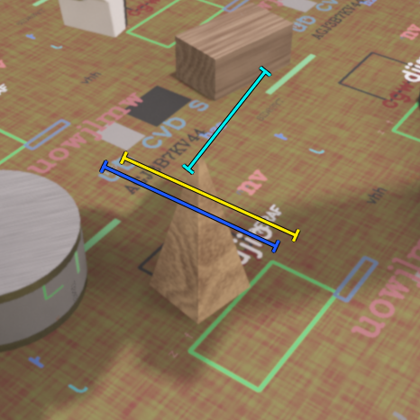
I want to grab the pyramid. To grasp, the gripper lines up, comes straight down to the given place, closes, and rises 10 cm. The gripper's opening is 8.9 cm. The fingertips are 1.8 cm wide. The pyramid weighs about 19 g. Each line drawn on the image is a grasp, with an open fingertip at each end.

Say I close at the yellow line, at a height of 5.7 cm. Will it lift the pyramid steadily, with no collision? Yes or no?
Yes
